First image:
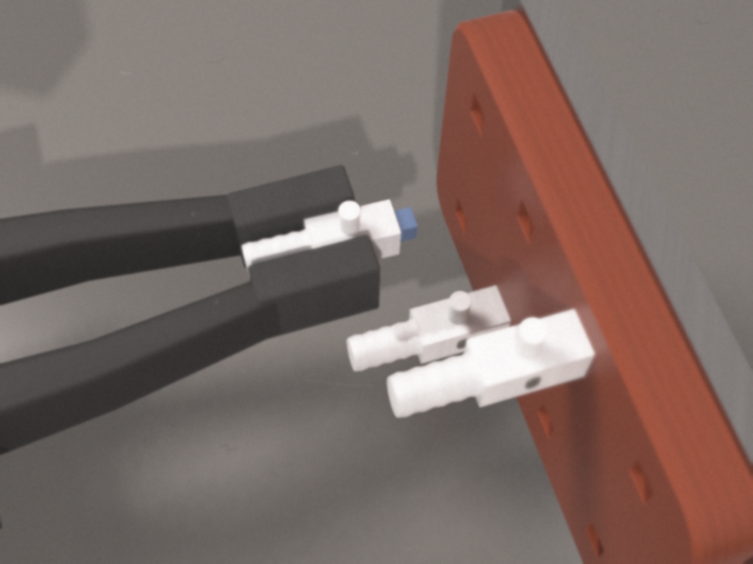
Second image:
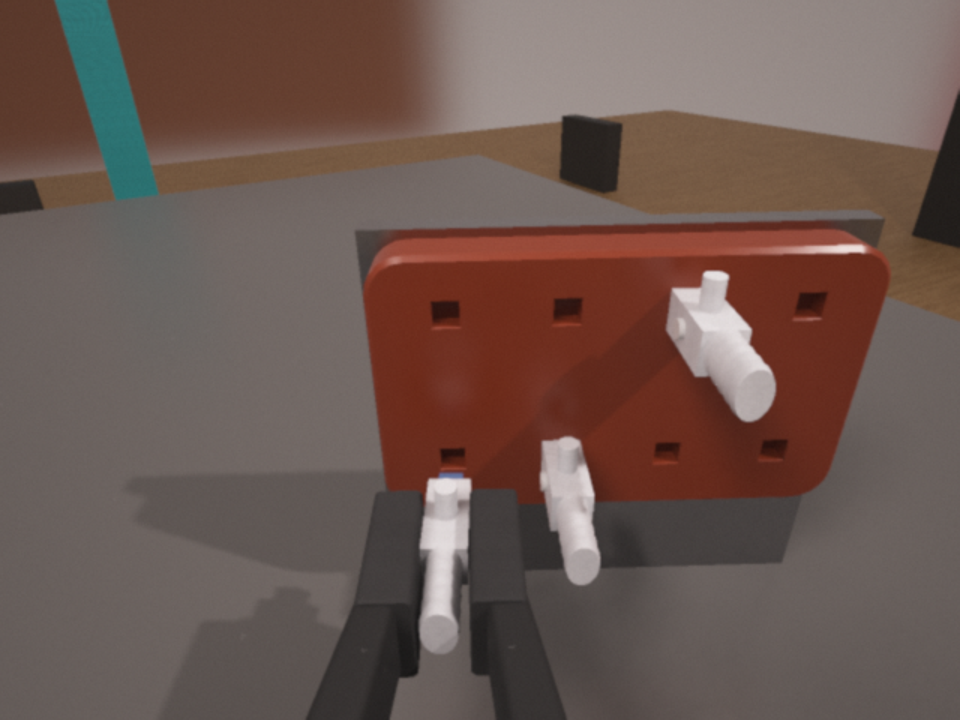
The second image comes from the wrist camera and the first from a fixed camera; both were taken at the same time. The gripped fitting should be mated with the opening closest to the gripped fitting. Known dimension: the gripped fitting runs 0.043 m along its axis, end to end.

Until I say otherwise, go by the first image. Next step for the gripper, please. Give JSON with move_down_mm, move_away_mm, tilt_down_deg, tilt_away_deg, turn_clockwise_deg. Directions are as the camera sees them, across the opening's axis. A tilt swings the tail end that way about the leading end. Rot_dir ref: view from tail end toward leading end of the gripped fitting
{"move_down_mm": 1.4, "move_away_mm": 2.7, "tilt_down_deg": 2, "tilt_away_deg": -1, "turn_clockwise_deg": -1}

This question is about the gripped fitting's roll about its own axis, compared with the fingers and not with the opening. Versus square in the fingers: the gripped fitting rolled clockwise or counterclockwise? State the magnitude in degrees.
0 deg
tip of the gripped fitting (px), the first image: x=413, y=222
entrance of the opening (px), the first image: x=460, y=215
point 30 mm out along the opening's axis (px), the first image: x=349, y=245
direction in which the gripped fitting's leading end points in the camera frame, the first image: [0.96, -0.23, 0.14]
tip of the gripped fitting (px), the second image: x=451, y=482
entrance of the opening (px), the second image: x=453, y=459
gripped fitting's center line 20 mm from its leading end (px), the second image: x=446, y=541
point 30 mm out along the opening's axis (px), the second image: x=449, y=542
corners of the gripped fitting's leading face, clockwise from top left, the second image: x=439, y=472, x=463, y=472, x=463, y=491, x=440, y=491
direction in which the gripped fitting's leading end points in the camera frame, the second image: [0.01, -0.48, 0.88]
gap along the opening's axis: 13 mm
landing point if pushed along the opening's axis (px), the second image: x=452, y=450
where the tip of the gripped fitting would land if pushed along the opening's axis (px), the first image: x=462, y=209

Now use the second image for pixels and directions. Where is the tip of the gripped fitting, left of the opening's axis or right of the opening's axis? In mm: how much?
0 mm

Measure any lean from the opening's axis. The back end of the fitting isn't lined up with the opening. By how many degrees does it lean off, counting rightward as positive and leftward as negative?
-2°

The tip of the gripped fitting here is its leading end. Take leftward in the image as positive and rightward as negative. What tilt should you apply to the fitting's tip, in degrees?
2°

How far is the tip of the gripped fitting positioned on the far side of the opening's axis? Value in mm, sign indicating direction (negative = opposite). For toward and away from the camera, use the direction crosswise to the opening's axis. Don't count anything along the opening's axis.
-3

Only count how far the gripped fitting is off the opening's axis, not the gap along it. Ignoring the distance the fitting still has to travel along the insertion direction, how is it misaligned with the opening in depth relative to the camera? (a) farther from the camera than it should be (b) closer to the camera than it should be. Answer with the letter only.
b
